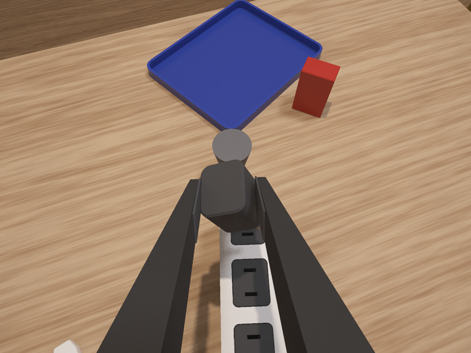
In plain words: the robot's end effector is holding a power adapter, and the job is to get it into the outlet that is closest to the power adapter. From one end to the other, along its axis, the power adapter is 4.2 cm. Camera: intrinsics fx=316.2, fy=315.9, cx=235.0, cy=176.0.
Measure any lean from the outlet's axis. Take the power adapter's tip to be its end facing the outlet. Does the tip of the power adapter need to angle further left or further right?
Further left

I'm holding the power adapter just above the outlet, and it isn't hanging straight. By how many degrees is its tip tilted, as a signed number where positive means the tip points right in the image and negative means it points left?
22°

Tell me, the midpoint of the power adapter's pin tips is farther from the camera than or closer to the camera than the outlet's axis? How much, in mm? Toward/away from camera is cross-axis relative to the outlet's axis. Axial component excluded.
Closer, 5.1 mm

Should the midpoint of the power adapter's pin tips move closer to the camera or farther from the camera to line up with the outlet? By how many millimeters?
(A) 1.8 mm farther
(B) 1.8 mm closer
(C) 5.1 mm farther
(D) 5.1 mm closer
C
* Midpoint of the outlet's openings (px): [247, 223]
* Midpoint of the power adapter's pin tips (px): [253, 219]
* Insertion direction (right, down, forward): [-0.01, 0.45, 0.89]
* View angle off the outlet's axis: 19 degrees
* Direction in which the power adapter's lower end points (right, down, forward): [0.36, 0.43, 0.83]
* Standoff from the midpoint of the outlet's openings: 24.4 mm
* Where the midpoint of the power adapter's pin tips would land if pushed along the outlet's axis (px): [251, 232]
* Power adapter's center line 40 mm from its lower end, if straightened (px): [259, 186]
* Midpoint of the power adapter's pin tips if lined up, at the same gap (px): [248, 209]
